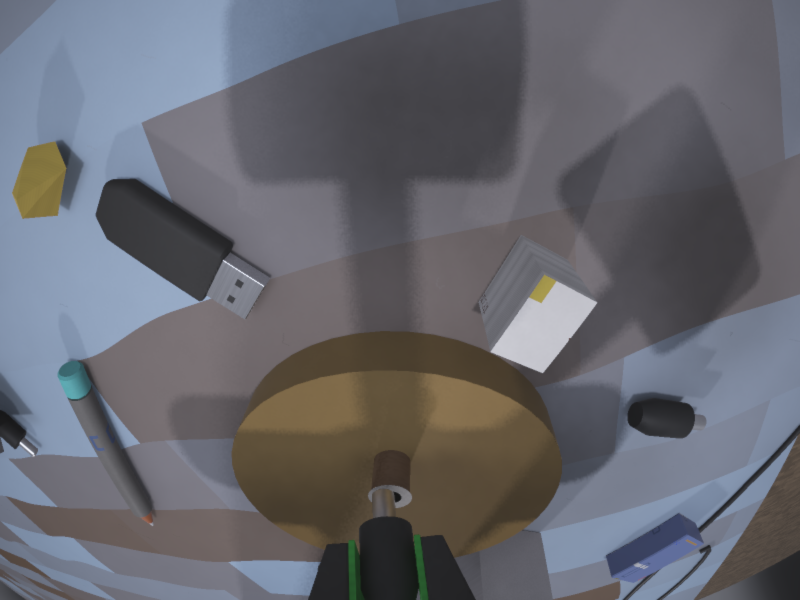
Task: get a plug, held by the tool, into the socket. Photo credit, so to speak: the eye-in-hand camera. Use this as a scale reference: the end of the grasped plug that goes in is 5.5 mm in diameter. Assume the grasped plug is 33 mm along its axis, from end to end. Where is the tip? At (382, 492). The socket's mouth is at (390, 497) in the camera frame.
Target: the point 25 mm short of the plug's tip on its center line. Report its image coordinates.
(389, 583)

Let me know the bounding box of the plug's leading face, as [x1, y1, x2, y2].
[375, 488, 390, 496]

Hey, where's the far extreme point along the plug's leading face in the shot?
(382, 496)

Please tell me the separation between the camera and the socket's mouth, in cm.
11.2 cm

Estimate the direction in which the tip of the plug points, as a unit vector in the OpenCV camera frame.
[-0.08, -0.48, 0.87]

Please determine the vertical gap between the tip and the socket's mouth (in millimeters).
1 mm

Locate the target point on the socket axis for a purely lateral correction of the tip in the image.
(389, 501)

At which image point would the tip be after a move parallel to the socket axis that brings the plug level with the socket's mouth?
(383, 488)

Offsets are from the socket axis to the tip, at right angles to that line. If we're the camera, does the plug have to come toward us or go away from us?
away from us

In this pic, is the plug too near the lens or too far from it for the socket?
Too near

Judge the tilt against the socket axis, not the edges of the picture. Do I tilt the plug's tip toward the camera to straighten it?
Yes.

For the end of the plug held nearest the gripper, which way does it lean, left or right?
right

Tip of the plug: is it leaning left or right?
Left.

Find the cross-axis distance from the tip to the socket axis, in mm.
4 mm
